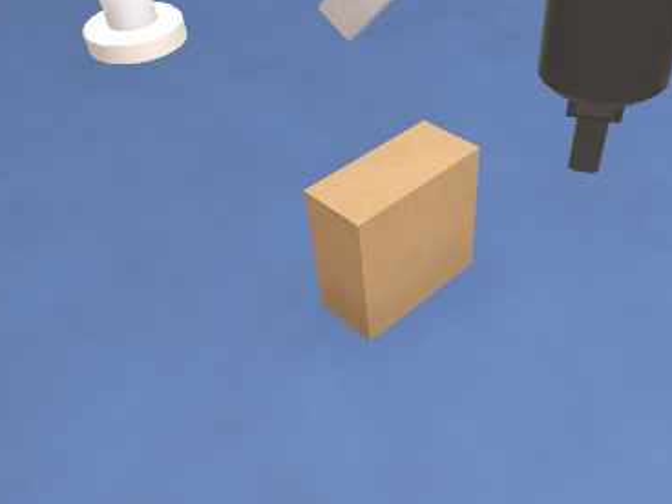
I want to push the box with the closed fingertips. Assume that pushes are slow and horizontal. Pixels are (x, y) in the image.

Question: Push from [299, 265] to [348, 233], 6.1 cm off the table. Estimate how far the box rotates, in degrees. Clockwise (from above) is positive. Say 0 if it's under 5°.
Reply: 0

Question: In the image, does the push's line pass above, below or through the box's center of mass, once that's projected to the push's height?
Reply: Through it

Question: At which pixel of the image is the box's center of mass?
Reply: [396, 231]
